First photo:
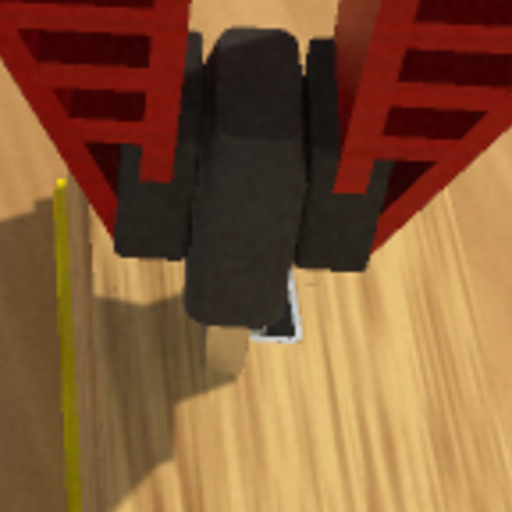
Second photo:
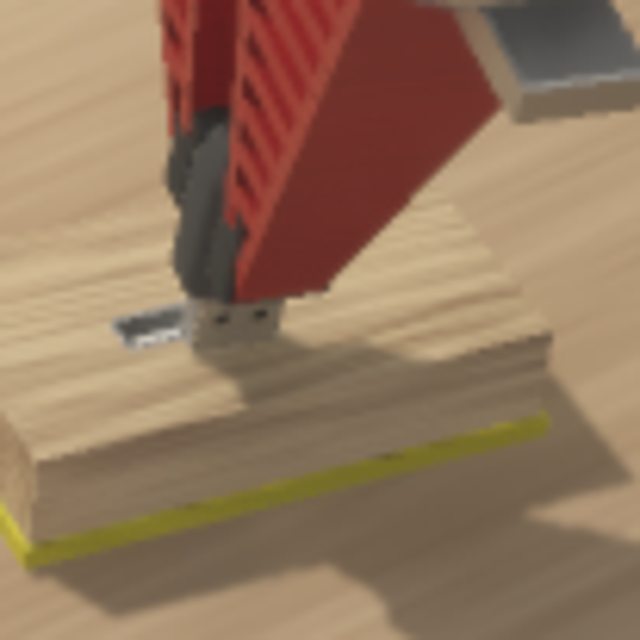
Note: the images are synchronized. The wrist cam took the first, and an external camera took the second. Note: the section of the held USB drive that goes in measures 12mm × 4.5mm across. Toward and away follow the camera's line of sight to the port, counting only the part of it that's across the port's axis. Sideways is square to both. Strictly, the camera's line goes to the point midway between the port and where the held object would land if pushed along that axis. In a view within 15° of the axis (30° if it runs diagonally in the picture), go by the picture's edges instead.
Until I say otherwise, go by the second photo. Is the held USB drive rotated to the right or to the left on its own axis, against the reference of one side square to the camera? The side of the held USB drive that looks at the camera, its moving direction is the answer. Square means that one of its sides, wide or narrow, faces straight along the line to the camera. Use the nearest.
right
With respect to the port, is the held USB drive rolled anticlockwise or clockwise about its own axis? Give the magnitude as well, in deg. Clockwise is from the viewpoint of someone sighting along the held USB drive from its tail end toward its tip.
clockwise, 6 degrees
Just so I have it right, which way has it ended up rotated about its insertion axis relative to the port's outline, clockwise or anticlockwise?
Clockwise
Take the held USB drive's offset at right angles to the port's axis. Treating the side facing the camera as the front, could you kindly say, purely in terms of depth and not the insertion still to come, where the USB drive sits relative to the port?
In front of it
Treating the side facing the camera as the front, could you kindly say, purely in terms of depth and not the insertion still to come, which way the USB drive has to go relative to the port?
Toward the back
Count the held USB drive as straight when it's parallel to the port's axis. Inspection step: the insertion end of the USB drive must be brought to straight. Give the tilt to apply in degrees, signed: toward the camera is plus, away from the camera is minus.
5°
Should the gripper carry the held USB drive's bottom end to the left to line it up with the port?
yes
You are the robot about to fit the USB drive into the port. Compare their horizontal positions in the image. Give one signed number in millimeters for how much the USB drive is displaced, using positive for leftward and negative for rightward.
-7.9 mm
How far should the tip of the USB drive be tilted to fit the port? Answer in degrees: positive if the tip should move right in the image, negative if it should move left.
+5°
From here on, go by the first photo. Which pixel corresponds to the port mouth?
(264, 289)
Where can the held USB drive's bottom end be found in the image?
(222, 327)
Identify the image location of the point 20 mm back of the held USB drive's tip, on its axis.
(240, 204)
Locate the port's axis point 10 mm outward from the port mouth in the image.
(286, 228)
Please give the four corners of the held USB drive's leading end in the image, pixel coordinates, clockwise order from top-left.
(201, 280), (244, 283), (244, 376), (200, 373)
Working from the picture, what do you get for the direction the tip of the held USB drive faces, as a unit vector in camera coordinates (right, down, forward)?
[0.04, 0.65, 0.76]
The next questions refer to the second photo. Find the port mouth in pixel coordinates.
(166, 324)
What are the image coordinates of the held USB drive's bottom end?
(227, 335)
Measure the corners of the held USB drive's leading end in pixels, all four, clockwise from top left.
(178, 328), (264, 317), (276, 341), (189, 353)
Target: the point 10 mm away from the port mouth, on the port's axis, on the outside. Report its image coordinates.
(172, 265)
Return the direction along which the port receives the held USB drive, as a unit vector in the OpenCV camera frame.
[0.01, 0.75, 0.66]
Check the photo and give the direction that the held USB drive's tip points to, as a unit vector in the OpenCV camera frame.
[-0.06, 0.68, 0.73]
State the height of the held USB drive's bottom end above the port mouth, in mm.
0.7 mm
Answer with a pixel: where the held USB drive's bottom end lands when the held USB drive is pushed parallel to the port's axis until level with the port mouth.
(226, 338)
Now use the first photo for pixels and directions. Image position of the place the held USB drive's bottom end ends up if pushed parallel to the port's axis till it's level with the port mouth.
(221, 331)
